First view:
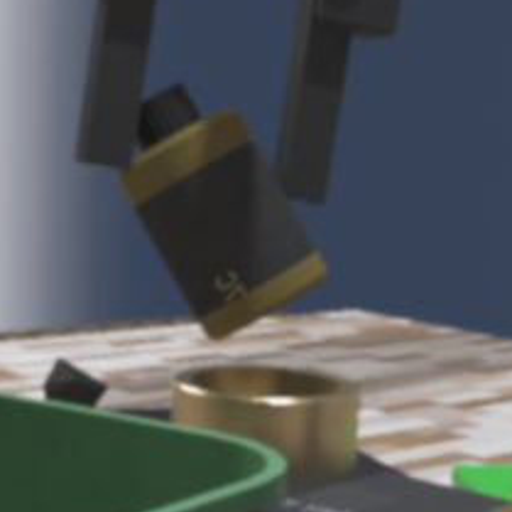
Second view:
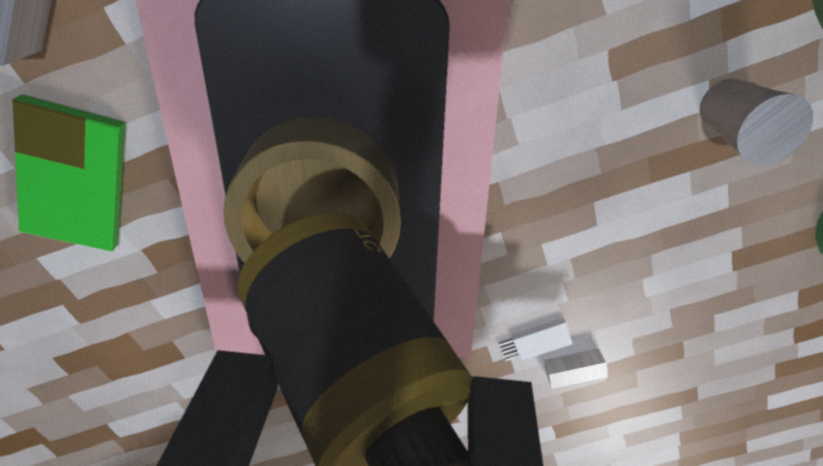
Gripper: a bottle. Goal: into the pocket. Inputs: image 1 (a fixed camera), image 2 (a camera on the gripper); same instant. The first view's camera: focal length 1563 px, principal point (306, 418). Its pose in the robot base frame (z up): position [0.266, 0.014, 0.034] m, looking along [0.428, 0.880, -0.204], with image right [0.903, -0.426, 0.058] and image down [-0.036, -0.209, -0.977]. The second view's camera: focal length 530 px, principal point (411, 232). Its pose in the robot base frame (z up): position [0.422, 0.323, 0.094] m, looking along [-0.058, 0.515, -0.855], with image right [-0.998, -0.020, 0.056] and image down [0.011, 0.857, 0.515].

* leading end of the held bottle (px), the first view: (270, 310)
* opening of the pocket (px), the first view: (266, 381)
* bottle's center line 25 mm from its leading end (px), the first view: (225, 230)
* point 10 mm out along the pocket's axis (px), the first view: (268, 346)
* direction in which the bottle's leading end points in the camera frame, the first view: [0.49, 0.86, 0.13]
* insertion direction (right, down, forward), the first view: [-0.06, 0.98, 0.20]
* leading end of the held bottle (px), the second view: (305, 262)
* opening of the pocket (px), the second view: (313, 224)
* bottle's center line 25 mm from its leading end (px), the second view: (346, 334)
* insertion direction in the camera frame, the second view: [-0.06, -0.51, 0.86]
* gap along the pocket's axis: 19.9 mm
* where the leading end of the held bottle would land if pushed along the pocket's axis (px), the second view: (313, 225)
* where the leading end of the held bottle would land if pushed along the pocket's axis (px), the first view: (266, 381)
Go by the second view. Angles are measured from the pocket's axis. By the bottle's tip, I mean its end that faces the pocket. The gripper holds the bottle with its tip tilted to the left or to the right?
The tip is tilted to the left.
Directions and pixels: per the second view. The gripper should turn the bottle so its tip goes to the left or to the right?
So the tip goes to the right.
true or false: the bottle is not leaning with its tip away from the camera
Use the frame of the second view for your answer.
true
